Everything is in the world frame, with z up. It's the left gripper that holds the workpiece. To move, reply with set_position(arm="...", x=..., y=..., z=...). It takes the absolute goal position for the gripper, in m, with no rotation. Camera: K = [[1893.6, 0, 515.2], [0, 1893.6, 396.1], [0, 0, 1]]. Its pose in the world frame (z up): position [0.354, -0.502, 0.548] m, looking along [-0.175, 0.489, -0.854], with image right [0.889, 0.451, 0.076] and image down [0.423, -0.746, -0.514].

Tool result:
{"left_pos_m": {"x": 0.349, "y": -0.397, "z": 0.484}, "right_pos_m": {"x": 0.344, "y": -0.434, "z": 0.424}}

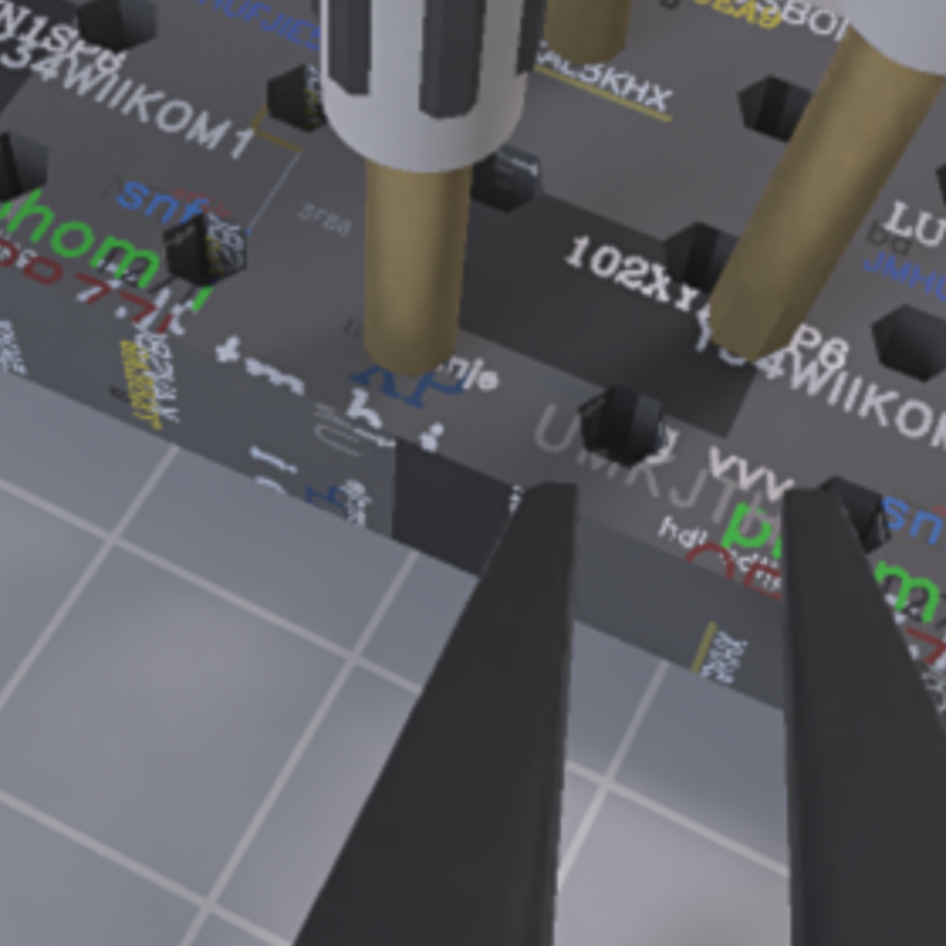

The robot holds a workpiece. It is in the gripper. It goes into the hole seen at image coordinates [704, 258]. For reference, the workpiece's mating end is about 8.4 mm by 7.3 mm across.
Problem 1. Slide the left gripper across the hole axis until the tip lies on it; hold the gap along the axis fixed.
set_position(arm="left", x=0.342, y=-0.391, z=0.484)
